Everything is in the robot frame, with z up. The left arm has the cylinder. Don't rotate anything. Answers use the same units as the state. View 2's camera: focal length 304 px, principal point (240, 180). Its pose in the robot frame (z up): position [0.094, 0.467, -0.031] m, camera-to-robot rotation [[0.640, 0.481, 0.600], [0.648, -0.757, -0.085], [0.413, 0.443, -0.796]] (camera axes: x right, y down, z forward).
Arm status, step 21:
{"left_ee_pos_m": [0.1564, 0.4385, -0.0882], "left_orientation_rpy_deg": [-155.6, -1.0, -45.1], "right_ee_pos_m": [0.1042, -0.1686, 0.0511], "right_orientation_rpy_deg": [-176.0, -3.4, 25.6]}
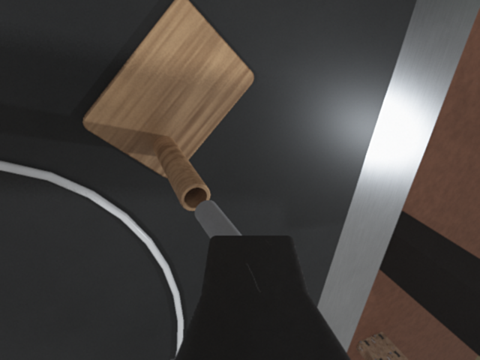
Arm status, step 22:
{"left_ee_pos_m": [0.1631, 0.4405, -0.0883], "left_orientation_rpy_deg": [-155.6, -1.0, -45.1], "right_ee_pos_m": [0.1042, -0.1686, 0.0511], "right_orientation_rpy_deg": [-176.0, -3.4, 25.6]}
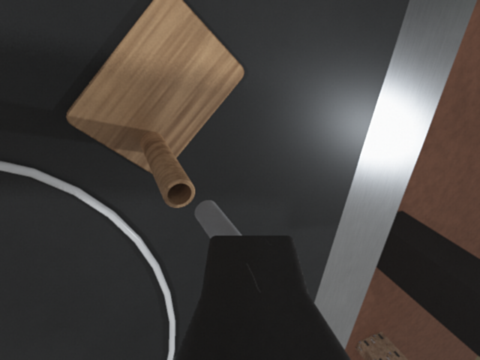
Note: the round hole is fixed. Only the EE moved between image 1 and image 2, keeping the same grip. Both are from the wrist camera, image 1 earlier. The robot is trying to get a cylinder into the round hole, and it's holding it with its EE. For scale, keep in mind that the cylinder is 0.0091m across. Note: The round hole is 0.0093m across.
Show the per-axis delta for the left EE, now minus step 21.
[0.0067, 0.0020, -0.0001]

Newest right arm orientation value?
[-176.0, -3.4, 25.6]
